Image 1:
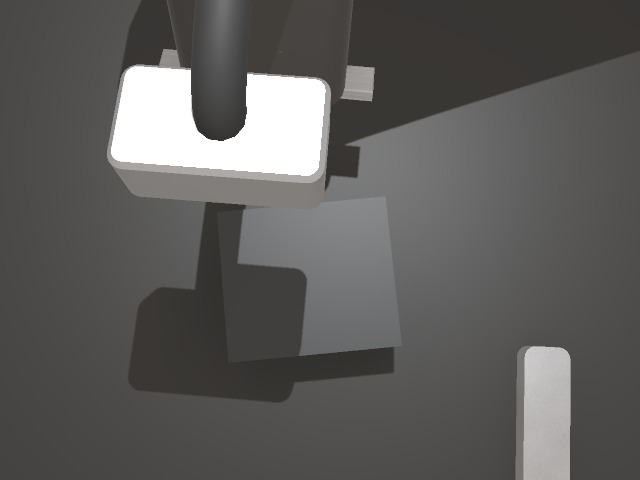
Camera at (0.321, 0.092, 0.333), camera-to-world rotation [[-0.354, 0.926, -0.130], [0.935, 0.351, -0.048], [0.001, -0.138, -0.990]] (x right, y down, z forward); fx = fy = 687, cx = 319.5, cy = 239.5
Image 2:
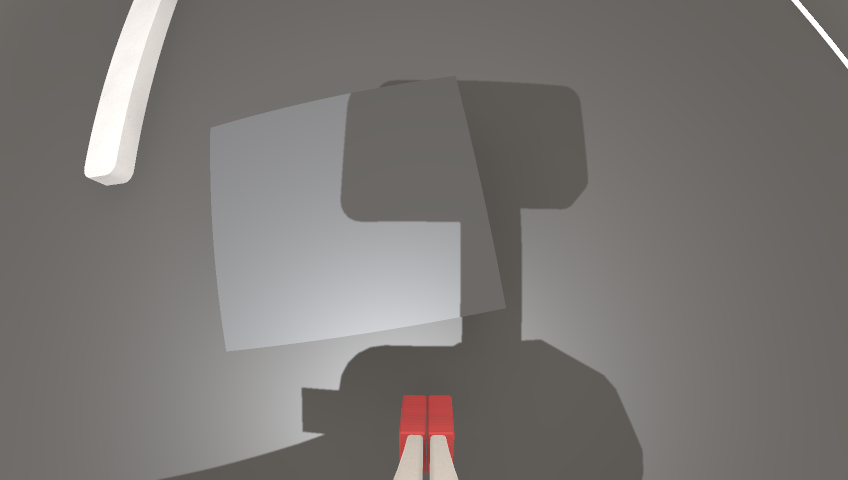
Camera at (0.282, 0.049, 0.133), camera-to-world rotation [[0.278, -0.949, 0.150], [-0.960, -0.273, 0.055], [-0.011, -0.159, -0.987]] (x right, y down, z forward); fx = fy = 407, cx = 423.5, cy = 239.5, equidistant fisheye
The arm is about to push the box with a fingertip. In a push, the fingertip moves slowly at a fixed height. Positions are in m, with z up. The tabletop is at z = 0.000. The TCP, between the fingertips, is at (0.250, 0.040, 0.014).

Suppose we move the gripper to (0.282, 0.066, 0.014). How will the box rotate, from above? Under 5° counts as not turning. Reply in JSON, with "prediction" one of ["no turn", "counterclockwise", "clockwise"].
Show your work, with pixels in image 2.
The push goes from (426, 415) to (373, 286).
In image 2, it goes mostly up.
The center of mass is at (350, 219).
The push's line passes through the center of mass.
Pushing up, through the center of mass, slides it with almost no turn.
Answer: {"prediction": "no turn"}

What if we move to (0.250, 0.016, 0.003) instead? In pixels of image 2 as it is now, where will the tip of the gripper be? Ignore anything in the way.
(499, 424)

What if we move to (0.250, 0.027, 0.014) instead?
(469, 426)

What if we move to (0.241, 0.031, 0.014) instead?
(449, 447)

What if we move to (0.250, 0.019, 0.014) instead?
(495, 432)

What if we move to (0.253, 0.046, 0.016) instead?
(411, 403)
